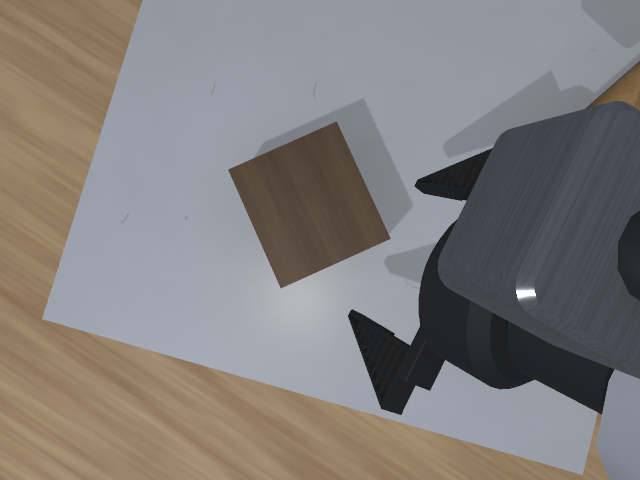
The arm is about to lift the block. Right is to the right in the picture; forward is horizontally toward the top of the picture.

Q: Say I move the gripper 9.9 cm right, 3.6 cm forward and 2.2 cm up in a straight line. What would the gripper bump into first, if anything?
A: Nothing
